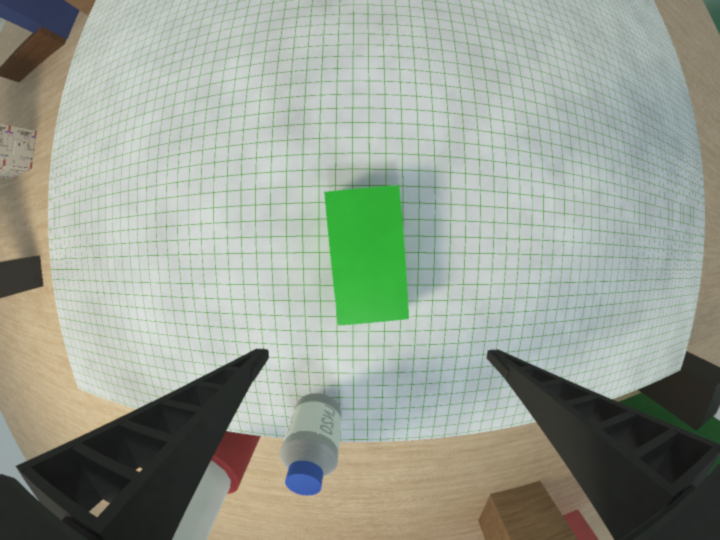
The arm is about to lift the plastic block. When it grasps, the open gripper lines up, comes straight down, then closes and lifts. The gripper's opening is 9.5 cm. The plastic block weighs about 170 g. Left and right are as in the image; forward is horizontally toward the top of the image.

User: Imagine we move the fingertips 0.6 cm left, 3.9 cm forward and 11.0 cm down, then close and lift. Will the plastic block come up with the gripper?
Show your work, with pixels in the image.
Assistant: Open fingertips: [301, 244] and [425, 246]
Their height above the table: 2.8 cm
Way in: clear.
The fingers overlap it by 0.5 cm from their tips.
Width at the pads: 5.6 cm
Once gripped, the pads press on it about 5° from head-on.
Weight: about 170 g
Center of mass: [367, 254], 0.8 cm horizontally from the middle of where it's gripped
The pads can hold that.
Answer: Yes

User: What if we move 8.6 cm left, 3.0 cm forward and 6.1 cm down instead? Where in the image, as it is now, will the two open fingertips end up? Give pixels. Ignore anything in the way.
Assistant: [176, 265] and [309, 267]

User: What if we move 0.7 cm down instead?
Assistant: [273, 346] and [480, 347]

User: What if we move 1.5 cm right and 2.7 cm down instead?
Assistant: [312, 332] and [491, 331]

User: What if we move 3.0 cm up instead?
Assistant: [245, 389] and [517, 387]

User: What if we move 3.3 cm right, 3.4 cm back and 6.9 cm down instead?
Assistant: [350, 357] and [483, 354]

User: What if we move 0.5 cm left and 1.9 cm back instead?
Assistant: [262, 389] and [469, 391]

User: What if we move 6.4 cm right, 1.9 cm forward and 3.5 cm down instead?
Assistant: [408, 293] and [557, 292]

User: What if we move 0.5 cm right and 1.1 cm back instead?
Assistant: [282, 375] and [492, 373]
